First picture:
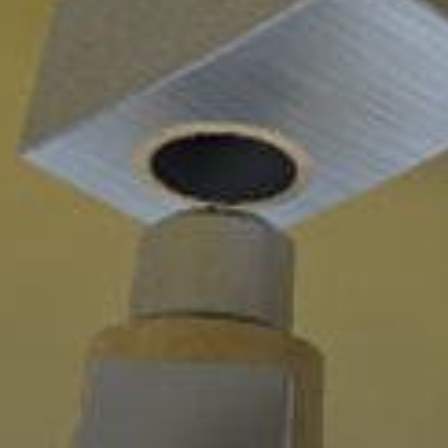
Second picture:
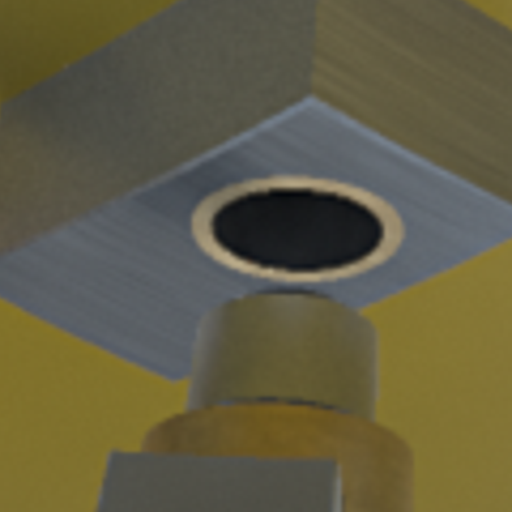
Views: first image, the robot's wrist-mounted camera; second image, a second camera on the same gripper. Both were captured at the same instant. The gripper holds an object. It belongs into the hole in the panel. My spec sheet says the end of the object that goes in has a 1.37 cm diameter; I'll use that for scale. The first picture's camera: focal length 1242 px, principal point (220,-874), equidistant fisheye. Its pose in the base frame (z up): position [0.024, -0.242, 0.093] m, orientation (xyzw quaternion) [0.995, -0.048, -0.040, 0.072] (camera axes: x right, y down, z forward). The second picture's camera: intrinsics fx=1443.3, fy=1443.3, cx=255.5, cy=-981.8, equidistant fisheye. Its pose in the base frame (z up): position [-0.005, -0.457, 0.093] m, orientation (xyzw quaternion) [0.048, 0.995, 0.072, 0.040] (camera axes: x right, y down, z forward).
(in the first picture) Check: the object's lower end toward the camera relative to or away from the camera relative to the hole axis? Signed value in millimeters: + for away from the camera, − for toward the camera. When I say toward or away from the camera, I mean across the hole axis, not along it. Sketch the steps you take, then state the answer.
The first picture: tip at (218,229), hole at (223,169)
The second picture: tip at (288,317), hole at (297,231)
Let g be the gap along the axis, d the offset away from the first picture's camera, and s the offset to the right in the first picture
s ≈ 0.1 mm
In the first picture it looks 6.0 mm out along the axis: 0.84 g + 0.55 d = 6.0
In the second picture it looks 7.6 mm out along the axis: 0.84 g - 0.55 d - 0.01 s = 7.6
Solving: g = 8.1 mm, d = -1.5 mm
Final answer: -1.5
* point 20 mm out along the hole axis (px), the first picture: (205,342)
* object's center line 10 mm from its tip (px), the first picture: (209,321)
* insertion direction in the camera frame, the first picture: [0.07, -0.15, 0.99]
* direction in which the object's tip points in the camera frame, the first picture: [0.07, -0.19, 0.98]
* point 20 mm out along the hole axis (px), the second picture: (281,433)
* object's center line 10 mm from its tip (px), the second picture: (280,417)
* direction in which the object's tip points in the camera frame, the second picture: [0.08, -0.10, 0.99]
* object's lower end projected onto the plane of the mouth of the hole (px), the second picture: (294,240)
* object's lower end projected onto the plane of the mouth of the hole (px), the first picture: (225,162)
